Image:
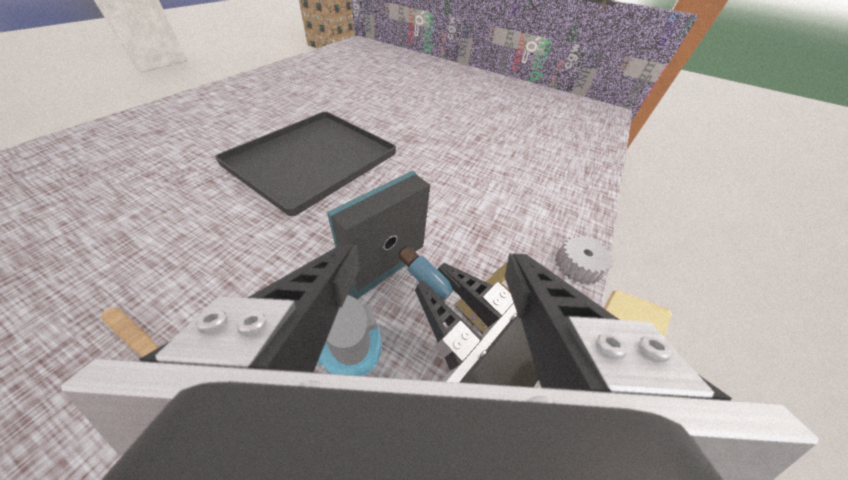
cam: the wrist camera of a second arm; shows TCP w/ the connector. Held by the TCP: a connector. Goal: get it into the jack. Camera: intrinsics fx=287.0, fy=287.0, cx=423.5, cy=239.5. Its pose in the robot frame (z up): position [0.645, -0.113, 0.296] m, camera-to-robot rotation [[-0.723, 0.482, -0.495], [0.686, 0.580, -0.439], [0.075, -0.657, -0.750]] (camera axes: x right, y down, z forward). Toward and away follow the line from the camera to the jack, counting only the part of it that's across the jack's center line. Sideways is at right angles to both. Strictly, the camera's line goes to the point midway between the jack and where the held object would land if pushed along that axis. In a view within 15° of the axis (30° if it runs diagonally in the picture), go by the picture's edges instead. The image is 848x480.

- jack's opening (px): (390, 242)
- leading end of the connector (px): (402, 250)
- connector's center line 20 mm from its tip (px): (421, 269)
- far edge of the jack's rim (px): (393, 245)
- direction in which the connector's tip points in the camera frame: [-0.69, -0.67, 0.28]
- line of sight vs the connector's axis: 72 deg
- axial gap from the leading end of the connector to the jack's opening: 14 mm
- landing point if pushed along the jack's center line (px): (390, 239)

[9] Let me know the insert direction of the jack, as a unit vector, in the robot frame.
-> [0.00, -1.00, 0.00]

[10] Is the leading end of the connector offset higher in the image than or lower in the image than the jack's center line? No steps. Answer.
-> higher

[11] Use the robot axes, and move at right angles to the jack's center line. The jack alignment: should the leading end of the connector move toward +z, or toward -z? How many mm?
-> 4 mm -z

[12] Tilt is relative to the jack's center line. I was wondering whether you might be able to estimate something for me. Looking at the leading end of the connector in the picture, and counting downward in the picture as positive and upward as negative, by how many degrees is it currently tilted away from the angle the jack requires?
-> -3°

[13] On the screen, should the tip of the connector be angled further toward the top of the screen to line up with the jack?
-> No

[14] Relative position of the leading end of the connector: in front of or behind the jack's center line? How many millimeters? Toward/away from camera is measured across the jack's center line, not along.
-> 4 mm in front

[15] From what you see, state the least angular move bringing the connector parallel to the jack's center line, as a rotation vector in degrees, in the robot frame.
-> [10, 0, -2]

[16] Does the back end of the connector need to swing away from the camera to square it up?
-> No

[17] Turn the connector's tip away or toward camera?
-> away

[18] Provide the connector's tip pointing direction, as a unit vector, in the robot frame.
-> [0.04, -0.98, 0.18]
